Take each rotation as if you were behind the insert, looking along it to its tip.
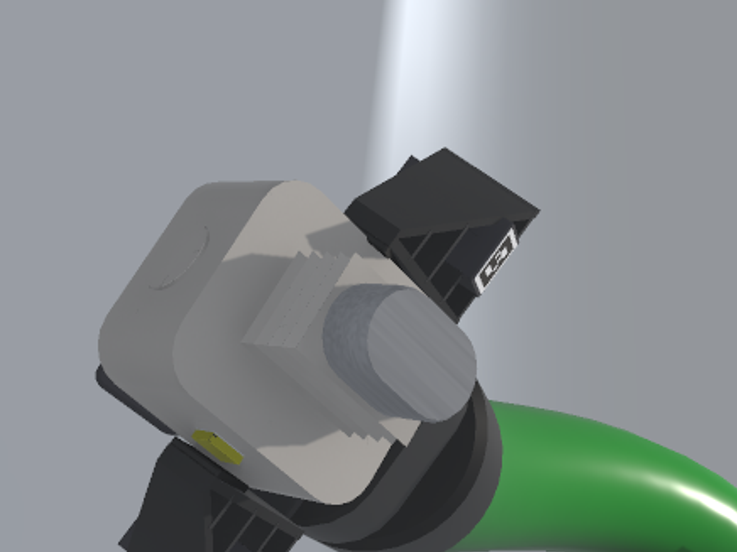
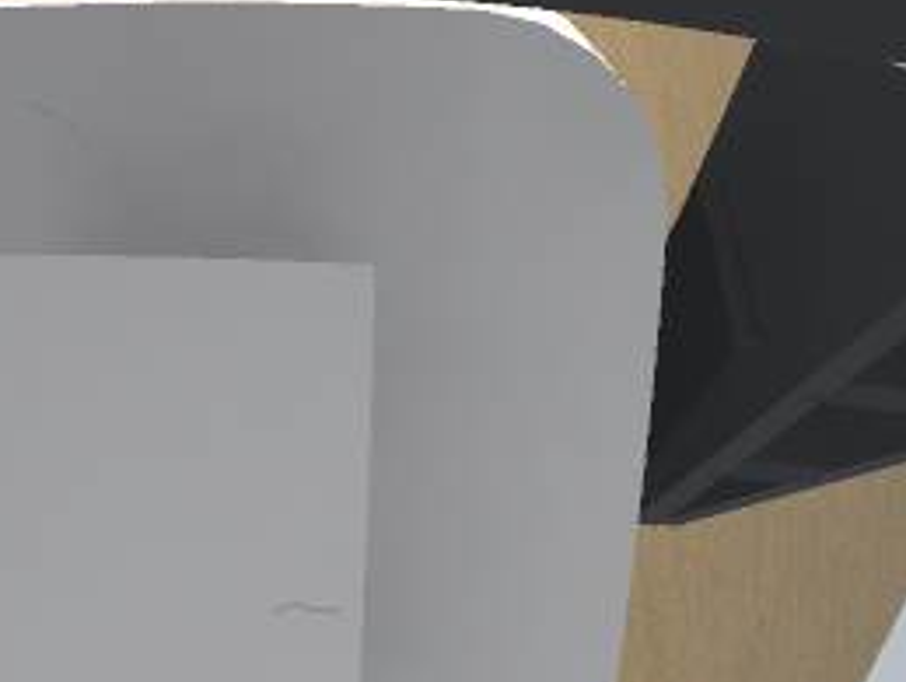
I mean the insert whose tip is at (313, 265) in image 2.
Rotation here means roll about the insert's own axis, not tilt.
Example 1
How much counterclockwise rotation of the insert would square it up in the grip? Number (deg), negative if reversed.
-3
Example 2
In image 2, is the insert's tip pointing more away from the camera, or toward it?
away
